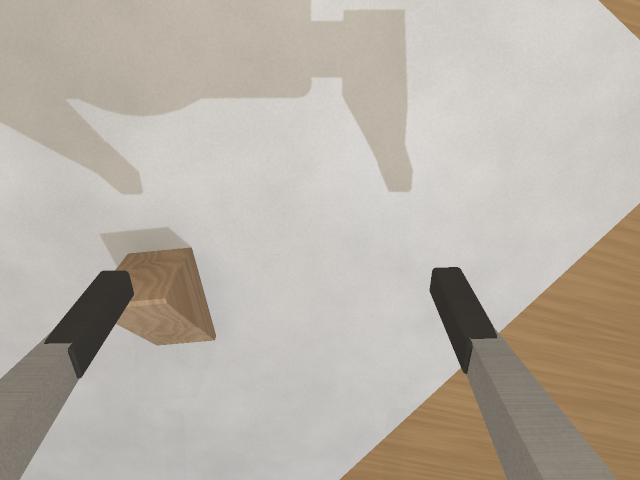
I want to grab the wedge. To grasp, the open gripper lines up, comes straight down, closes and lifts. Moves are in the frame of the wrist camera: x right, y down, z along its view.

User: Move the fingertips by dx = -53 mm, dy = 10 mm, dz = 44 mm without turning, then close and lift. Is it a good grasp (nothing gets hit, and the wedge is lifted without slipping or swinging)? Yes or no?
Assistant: Yes

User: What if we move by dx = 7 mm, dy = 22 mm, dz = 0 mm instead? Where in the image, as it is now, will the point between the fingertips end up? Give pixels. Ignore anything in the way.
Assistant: [307, 357]

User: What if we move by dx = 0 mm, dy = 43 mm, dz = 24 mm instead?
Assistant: [288, 400]

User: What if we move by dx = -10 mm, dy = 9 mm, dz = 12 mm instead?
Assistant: [252, 305]
